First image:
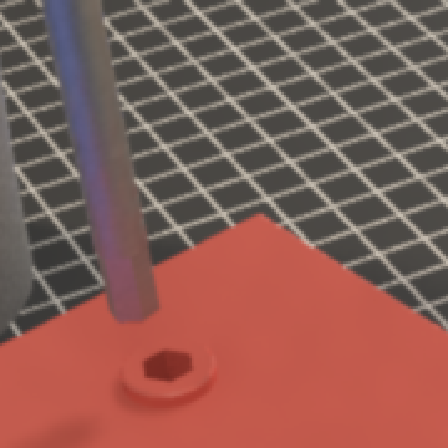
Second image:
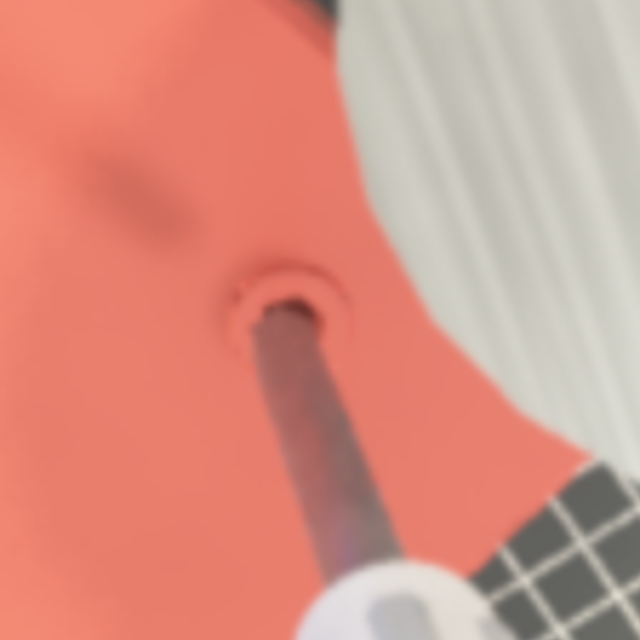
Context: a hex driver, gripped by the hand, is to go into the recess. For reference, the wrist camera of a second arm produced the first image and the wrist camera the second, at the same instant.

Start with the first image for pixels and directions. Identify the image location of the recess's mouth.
(167, 365)
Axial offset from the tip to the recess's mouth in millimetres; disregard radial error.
10.0 mm
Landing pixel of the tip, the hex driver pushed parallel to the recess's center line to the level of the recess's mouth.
(145, 372)
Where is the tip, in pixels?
(135, 311)
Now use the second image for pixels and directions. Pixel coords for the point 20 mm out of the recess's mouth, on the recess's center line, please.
(301, 402)
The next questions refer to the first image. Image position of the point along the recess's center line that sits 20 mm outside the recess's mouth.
(147, 242)
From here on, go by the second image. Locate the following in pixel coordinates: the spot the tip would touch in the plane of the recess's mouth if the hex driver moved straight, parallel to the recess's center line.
(276, 303)
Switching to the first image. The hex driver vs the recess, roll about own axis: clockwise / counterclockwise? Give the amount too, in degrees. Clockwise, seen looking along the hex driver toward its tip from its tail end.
15° counterclockwise
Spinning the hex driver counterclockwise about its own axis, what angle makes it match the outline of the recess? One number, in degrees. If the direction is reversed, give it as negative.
-15
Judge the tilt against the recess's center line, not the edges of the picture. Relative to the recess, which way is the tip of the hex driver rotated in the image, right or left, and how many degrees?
Right, 2 degrees
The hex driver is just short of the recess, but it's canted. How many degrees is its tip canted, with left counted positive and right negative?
-2°
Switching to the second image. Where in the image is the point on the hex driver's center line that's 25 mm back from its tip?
(311, 423)
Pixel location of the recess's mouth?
(291, 328)
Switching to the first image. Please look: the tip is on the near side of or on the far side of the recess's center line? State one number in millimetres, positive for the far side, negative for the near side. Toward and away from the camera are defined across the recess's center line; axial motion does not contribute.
-0.7
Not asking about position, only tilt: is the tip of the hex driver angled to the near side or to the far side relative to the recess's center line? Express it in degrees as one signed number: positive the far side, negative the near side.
-5
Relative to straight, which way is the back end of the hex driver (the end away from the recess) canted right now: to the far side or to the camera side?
Far side
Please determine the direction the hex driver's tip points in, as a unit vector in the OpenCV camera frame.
[0.11, 0.77, 0.63]
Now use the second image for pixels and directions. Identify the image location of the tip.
(280, 338)
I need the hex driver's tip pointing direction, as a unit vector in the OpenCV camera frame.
[-0.09, -0.52, 0.85]
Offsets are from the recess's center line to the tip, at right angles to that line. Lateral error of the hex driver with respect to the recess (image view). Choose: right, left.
Left
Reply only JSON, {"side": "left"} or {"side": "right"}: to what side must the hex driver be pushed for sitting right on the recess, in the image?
{"side": "right"}
